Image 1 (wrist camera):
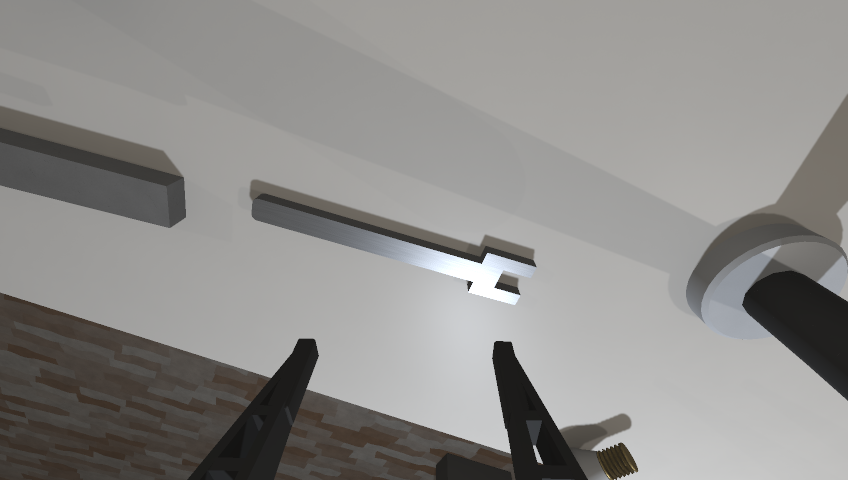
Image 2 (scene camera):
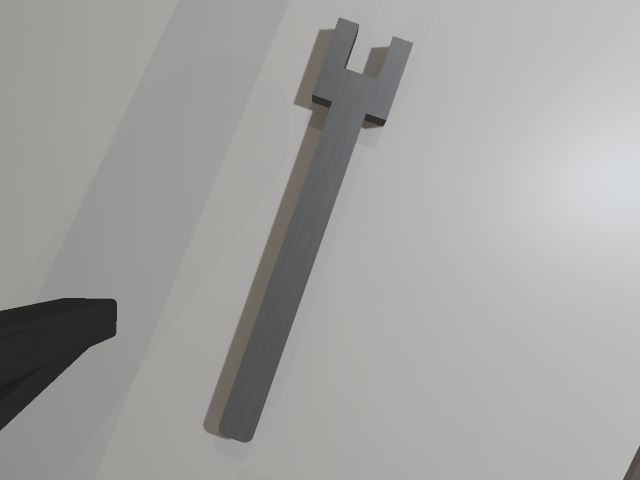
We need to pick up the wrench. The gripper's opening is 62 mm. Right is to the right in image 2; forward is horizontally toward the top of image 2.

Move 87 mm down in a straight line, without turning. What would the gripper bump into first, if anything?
Nothing
